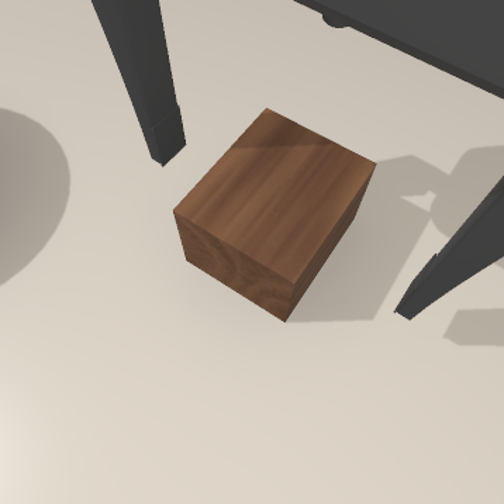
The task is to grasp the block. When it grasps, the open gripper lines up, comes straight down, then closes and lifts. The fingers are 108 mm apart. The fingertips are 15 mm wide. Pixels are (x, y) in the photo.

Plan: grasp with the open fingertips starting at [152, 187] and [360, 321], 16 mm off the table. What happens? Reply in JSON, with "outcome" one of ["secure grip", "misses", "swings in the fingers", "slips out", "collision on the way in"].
{"outcome": "secure grip"}
